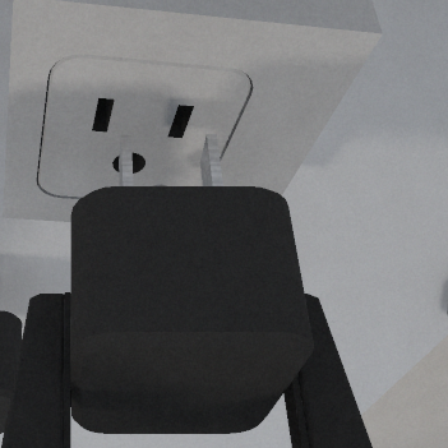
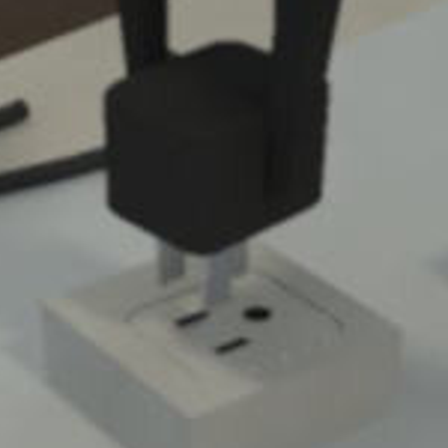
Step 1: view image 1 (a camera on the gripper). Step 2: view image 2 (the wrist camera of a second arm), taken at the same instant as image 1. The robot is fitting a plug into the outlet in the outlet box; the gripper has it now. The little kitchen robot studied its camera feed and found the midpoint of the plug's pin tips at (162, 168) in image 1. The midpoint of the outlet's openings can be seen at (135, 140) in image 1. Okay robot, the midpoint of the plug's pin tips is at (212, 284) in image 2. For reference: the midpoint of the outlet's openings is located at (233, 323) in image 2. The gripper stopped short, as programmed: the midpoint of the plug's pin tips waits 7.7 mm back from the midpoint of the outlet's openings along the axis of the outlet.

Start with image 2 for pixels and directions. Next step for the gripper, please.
Twist the plug 7° clockwise, as seen from its tail end. Shift the plug 0.0041 m to the right and 0.0012 m nearer to the camera. Then push it straight in.
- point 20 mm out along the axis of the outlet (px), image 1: (142, 240)
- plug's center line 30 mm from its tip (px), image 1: (175, 338)
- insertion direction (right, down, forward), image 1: [-0.01, -0.88, 0.48]
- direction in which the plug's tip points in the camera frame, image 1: [0.00, -0.88, 0.48]
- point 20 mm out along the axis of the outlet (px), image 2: (235, 227)
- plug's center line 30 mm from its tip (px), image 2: (215, 131)
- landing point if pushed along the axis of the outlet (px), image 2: (211, 320)
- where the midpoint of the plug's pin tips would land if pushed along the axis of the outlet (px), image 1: (159, 131)
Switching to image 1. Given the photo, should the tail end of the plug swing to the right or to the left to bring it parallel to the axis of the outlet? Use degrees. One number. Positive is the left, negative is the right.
0
